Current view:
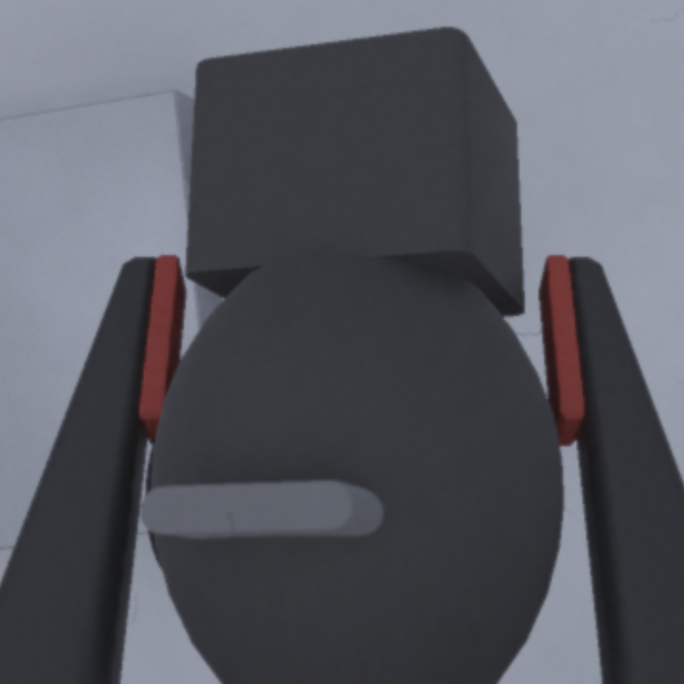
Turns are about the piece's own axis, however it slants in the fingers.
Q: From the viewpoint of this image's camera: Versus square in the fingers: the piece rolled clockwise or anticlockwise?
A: anticlockwise
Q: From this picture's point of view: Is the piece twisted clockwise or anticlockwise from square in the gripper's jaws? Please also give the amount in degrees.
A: anticlockwise, 18°
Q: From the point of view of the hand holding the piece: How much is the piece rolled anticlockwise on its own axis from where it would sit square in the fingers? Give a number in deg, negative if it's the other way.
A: +18
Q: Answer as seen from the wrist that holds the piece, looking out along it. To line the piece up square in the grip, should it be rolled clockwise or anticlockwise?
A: clockwise
